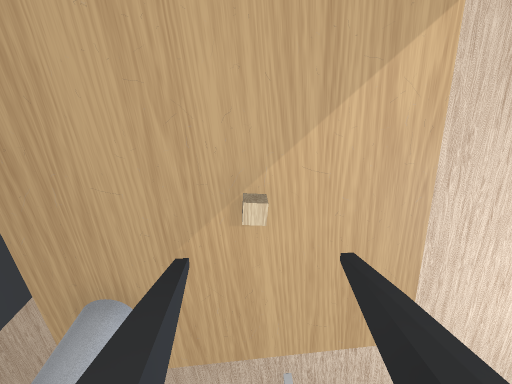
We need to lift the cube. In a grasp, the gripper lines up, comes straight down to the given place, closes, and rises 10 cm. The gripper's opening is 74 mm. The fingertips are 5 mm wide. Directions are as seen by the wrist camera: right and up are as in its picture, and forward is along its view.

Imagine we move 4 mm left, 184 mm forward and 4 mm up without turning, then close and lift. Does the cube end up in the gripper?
Yes

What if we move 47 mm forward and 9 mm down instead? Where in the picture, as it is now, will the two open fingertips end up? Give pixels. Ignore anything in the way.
(206, 257) and (318, 253)

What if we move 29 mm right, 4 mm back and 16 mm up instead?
(248, 230) and (403, 225)

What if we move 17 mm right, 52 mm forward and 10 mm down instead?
(233, 256) and (342, 253)

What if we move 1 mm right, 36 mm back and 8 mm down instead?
(167, 310) and (372, 301)

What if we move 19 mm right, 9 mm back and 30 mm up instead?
(227, 199) and (387, 195)

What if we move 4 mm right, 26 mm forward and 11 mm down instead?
(207, 269) and (333, 264)

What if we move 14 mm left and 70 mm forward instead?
(193, 237) and (293, 234)

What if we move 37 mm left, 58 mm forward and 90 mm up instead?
(156, 110) and (263, 109)
